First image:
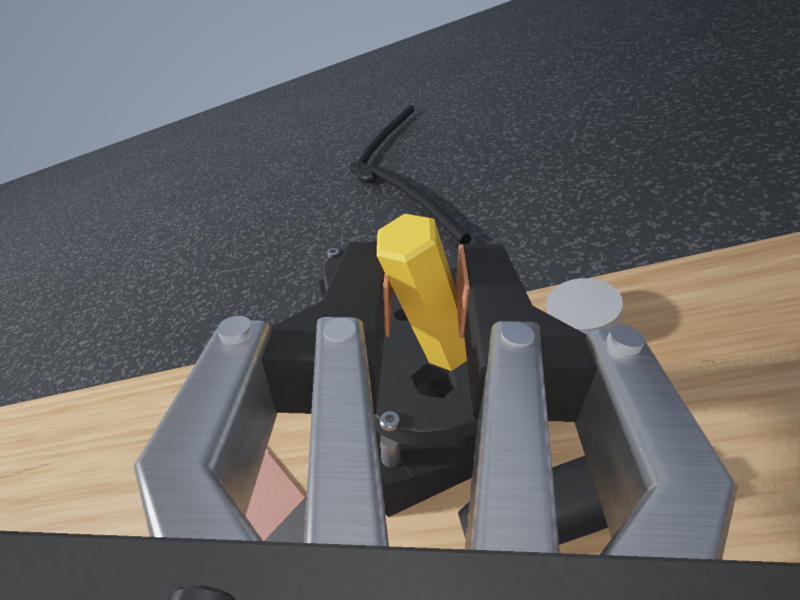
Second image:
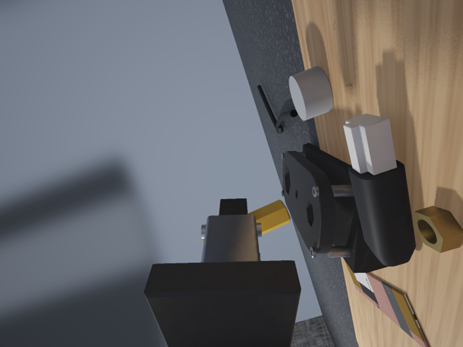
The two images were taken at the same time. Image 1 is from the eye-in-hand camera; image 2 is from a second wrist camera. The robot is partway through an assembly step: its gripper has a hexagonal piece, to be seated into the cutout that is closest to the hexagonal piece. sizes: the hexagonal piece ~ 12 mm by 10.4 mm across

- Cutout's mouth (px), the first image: (434, 380)
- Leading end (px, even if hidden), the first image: (450, 350)
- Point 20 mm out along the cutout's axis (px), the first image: (438, 322)
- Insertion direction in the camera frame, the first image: [0.00, 0.79, 0.61]
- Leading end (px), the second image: (285, 210)
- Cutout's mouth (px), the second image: (309, 213)
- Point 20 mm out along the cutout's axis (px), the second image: (267, 215)
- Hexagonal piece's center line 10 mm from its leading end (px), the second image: (266, 219)
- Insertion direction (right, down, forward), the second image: [1.00, -0.04, -0.03]
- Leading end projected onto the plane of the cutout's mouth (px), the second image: (311, 209)
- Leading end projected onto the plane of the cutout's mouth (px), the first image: (447, 383)
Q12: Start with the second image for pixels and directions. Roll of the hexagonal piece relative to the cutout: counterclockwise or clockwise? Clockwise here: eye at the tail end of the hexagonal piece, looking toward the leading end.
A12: Clockwise
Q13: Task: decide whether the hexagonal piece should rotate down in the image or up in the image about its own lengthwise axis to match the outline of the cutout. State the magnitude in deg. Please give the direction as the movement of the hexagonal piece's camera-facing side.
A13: Up, 19.1 deg
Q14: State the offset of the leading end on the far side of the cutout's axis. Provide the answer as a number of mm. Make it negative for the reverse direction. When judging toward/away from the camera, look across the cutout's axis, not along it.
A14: -2.9
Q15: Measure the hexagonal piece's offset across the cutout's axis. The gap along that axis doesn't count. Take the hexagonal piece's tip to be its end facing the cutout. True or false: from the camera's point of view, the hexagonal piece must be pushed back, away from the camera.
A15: True
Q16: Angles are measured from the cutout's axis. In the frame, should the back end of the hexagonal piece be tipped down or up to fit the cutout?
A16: up
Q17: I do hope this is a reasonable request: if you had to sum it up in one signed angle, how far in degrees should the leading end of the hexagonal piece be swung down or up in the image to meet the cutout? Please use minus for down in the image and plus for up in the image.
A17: -21.9°
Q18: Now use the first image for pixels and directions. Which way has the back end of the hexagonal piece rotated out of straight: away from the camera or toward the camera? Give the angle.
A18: Toward the camera, 16.8°
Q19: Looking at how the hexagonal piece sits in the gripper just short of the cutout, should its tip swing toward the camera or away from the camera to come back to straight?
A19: Its tip should swing 16.8° toward the camera.
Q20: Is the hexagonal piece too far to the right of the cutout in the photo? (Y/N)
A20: Y
